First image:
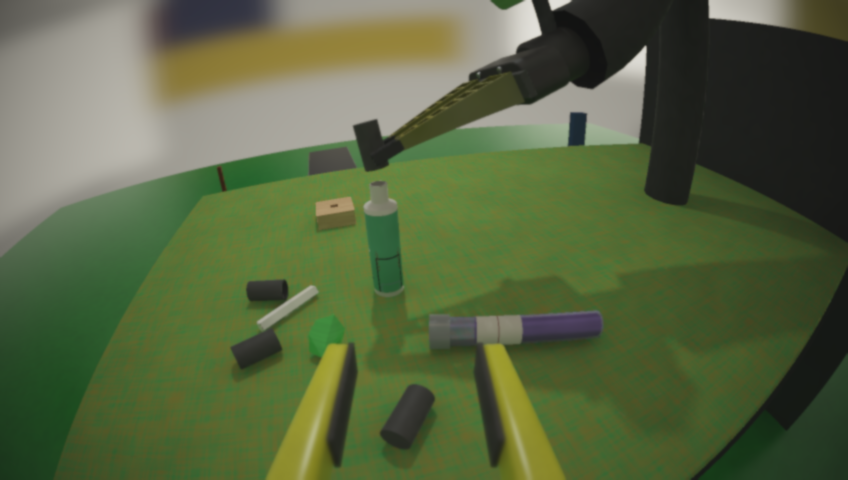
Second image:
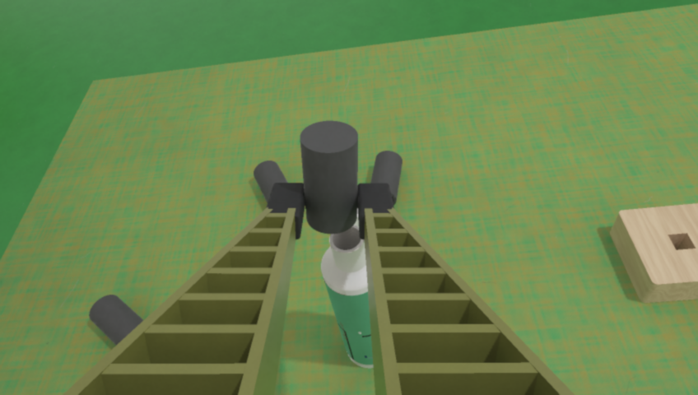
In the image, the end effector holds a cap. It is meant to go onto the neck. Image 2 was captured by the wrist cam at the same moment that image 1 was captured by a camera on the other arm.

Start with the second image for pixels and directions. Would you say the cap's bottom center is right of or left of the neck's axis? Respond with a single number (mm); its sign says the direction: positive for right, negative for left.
-3.3

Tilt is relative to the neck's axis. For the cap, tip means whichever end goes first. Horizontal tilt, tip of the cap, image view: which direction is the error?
Left

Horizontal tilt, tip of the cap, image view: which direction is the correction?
Right

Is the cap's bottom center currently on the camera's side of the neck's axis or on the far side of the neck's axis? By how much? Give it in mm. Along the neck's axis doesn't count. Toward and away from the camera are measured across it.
far side, 0.8 mm

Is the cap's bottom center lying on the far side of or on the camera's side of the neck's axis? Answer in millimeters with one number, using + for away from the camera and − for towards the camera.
0.8

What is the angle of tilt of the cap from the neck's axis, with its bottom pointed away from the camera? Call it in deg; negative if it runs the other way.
-8
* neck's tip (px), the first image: (378, 183)
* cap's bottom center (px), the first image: (377, 167)
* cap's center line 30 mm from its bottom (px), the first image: (365, 124)
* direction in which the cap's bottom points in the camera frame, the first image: [0.23, 0.89, 0.39]
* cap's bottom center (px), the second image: (331, 216)
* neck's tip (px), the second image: (346, 237)
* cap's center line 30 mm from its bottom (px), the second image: (329, 141)
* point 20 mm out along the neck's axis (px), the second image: (338, 201)
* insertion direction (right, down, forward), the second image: [0.13, 0.65, 0.75]
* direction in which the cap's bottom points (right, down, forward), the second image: [0.00, 0.76, 0.65]
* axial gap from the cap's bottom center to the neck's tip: 12.2 mm
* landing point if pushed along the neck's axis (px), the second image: (337, 238)
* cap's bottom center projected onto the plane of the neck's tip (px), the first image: (378, 185)
